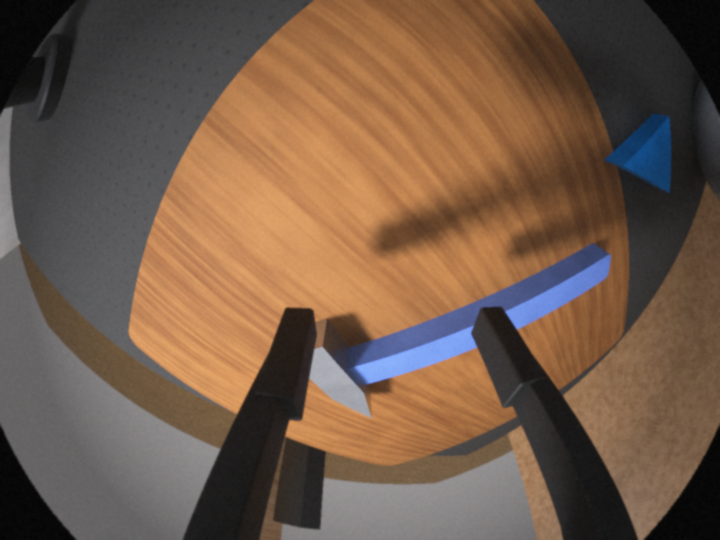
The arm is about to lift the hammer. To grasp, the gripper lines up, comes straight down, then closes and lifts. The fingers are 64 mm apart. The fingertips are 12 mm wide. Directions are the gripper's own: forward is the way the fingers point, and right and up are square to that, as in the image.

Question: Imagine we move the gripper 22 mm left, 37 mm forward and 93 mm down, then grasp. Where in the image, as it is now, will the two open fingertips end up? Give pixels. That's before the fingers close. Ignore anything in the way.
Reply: [307, 377] and [391, 379]

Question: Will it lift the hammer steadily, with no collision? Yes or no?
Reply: Yes

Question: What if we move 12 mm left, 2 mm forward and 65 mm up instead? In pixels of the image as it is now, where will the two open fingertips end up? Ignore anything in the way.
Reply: [262, 140] and [482, 147]

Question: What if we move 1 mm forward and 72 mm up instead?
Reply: [301, 112] and [517, 133]

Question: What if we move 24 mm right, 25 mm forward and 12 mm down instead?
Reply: [373, 307] and [490, 305]

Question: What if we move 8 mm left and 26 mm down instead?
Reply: [304, 364] and [442, 363]
